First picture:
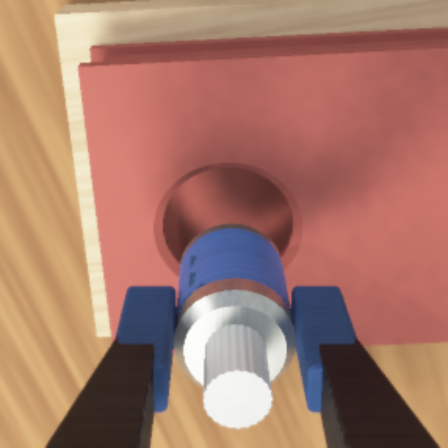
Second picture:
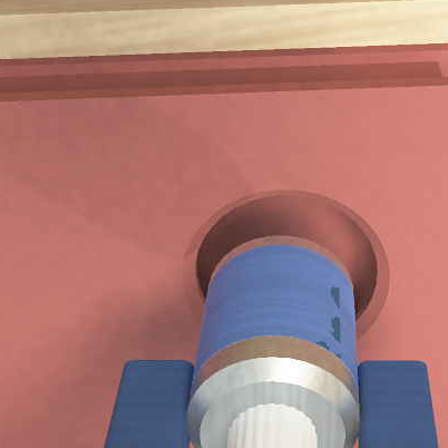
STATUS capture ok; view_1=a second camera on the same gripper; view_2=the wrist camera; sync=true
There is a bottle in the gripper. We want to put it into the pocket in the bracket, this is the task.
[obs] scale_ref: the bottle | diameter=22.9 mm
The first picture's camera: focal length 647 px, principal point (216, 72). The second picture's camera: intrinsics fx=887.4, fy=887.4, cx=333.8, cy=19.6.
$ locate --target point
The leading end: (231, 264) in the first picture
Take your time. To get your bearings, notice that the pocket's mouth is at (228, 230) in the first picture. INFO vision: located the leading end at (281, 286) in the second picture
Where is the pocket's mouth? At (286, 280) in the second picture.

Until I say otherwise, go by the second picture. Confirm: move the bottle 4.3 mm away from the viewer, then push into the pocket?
Not yet. Swing the bottle's rear end 3° toward the viewer, pivoting on its leading end. Then make that move, and push it straight in.
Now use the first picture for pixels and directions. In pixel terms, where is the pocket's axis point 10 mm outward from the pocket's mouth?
(229, 254)
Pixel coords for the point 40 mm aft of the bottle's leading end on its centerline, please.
(237, 395)
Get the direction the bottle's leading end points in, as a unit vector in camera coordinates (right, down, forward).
[-0.01, -0.26, 0.97]
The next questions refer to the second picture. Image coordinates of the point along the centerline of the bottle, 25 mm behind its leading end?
(274, 412)
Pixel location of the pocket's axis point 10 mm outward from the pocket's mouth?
(284, 319)
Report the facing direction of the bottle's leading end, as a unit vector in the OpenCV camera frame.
[-0.01, -0.40, 0.92]
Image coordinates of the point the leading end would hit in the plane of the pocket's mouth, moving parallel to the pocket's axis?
(283, 258)
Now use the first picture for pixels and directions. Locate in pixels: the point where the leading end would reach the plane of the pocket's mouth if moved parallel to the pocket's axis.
(230, 246)
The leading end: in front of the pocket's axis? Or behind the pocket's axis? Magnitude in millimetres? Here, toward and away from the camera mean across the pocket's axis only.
Behind, 4.4 mm
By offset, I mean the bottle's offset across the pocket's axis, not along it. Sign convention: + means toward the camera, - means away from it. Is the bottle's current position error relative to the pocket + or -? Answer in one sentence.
The error is -.
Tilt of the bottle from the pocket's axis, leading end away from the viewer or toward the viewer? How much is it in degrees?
Away, 3°
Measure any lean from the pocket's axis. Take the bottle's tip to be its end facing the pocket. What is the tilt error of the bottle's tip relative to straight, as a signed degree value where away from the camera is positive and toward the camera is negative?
+3°
